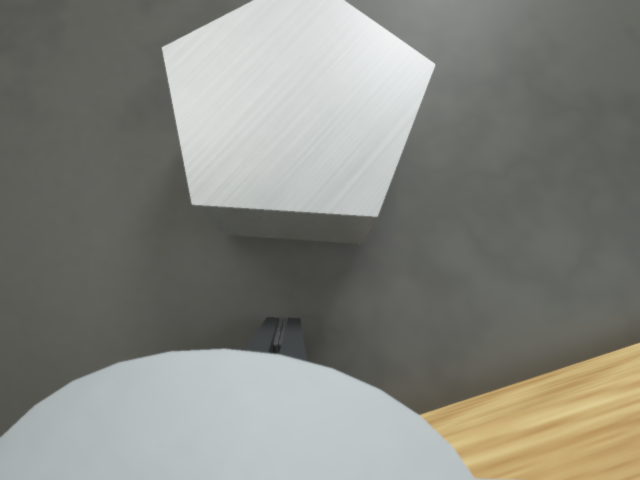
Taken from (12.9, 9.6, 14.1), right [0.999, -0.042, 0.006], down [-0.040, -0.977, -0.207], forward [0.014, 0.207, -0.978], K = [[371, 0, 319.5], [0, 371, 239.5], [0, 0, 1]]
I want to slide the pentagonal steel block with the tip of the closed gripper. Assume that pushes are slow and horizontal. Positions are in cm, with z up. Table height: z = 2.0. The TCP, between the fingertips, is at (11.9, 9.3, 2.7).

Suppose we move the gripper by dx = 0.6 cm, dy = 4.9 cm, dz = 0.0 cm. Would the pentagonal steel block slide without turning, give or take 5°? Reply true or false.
true
